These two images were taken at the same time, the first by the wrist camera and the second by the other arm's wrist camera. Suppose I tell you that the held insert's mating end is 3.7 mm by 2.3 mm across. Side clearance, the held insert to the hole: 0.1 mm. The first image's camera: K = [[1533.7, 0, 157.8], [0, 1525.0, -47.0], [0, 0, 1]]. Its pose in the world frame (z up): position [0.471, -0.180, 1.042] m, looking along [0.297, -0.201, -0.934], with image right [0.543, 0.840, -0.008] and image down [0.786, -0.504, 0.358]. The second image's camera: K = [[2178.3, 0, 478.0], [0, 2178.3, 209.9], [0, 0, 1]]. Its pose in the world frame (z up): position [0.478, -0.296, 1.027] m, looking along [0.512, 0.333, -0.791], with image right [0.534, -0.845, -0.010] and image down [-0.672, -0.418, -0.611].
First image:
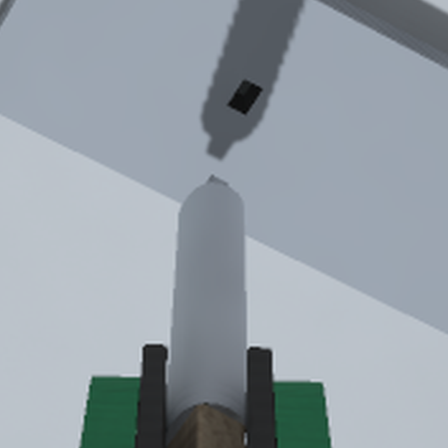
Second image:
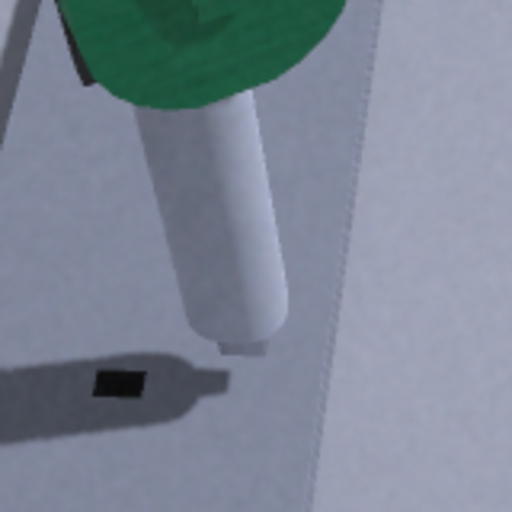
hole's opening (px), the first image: [245, 97]
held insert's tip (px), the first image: [211, 189]
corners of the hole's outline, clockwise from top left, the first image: [244, 79], [262, 88], [245, 114], [227, 105]
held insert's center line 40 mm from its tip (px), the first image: [207, 387]
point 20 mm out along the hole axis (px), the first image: [253, 178]
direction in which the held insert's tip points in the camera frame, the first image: [0.04, -0.33, 0.94]
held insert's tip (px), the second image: [245, 344]
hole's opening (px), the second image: [119, 383]
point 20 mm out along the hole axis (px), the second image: [82, 238]
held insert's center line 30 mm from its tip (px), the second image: [197, 120]
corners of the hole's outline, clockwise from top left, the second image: [98, 369], [145, 372], [140, 398], [92, 395]
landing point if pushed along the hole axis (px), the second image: [251, 376]
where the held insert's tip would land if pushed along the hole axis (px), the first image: [211, 170]

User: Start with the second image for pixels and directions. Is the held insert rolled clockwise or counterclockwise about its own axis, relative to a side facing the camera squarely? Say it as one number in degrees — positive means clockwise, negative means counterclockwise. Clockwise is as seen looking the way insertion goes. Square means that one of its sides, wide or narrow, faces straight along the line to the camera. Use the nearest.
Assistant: +19

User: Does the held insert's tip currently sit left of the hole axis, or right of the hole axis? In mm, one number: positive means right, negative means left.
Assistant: +10.7

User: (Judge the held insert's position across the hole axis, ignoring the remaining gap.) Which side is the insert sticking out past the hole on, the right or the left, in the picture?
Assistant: right

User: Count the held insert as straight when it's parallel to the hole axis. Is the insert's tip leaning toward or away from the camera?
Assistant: It's leaning away from the camera.

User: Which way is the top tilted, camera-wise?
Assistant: Toward the camera.

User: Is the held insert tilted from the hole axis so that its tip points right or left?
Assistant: right

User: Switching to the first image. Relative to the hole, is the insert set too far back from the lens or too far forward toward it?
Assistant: Too far back from the lens, 9.8 mm.

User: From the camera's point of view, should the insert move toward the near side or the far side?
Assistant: Toward the near side.
